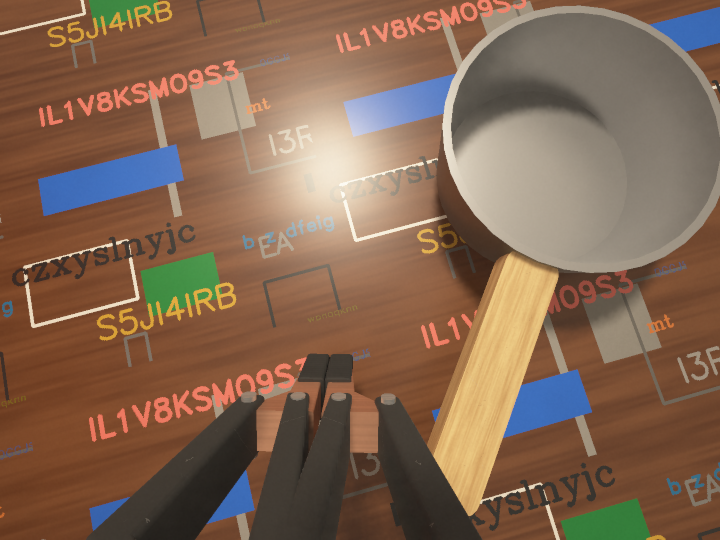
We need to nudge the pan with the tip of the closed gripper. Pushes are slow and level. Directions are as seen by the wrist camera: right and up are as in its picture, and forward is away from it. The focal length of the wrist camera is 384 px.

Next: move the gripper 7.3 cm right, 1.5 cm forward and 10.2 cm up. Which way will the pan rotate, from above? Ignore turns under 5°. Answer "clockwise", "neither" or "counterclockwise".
clockwise

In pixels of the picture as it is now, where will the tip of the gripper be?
(492, 139)

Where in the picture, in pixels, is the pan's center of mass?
(544, 176)
